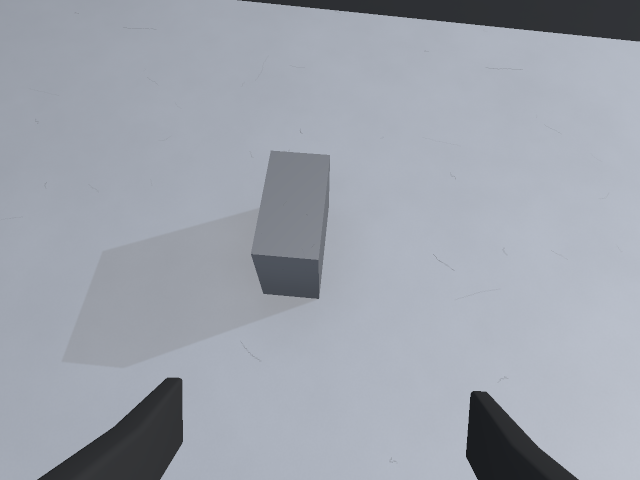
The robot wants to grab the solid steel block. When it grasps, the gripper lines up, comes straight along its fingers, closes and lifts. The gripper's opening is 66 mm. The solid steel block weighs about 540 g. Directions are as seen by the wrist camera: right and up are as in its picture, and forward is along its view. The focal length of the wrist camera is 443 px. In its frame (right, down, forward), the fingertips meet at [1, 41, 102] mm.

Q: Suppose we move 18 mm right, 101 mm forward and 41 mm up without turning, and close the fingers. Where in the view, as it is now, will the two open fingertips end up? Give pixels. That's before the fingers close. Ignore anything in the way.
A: [290, 237] and [433, 243]

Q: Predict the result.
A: A finger hits the solid steel block on the way in.
